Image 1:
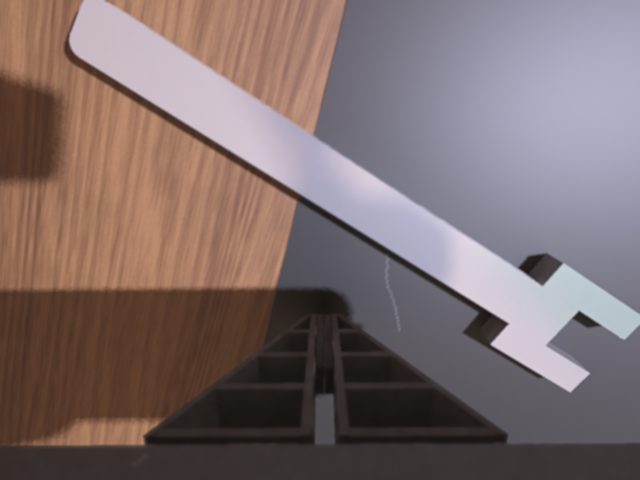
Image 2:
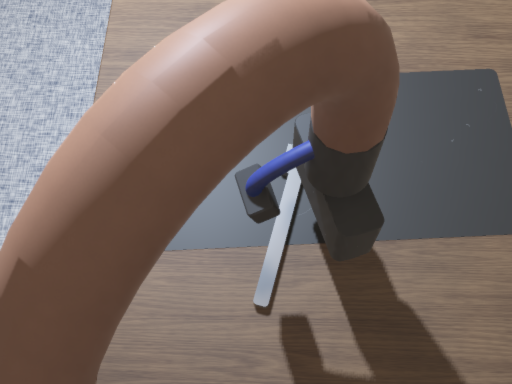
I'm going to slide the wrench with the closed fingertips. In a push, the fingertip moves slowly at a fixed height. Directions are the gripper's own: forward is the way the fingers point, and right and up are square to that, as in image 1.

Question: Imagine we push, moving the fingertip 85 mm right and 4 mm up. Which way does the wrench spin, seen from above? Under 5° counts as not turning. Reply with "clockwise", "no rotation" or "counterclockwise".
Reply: counterclockwise
